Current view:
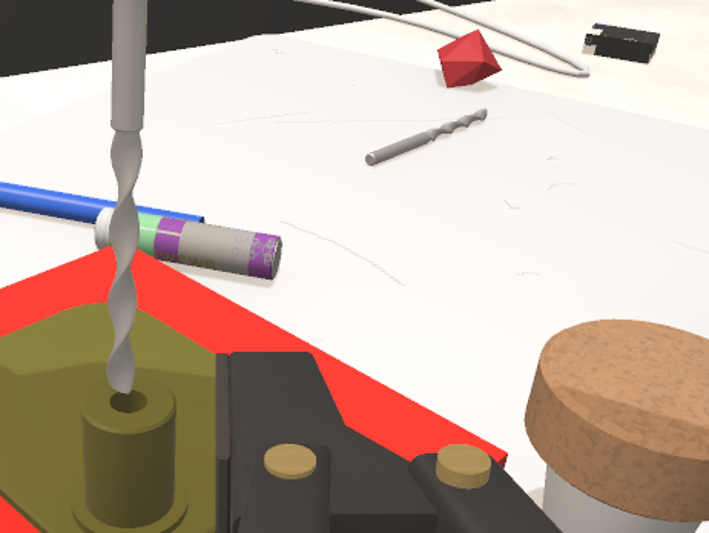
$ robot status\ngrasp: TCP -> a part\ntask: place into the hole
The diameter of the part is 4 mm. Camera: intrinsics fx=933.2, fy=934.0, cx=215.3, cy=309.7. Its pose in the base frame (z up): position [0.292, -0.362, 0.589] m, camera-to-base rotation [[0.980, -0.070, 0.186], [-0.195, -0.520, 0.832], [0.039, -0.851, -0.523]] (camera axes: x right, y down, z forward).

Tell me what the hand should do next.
Swing the part's rear end 2° left and 8° toward the camera, pivoting on its leading end. Shift the part 1.1 mm right and 2.5 mm toward the camera. Then slide it straight in.
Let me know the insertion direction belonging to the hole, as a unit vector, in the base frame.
[0.00, 0.00, -1.00]
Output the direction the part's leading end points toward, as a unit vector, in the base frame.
[-0.05, -0.14, -0.99]
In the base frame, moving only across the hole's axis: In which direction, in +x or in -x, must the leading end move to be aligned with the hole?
+x
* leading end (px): (120, 387)
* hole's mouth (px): (128, 401)
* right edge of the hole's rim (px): (147, 400)
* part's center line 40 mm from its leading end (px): (128, 91)
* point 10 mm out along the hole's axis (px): (127, 338)
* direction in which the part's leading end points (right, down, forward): [-0.06, 0.92, 0.39]
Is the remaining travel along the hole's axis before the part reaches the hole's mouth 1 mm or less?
yes
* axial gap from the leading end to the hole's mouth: 0.4 mm
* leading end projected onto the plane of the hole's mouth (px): (120, 390)
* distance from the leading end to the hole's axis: 2.8 mm
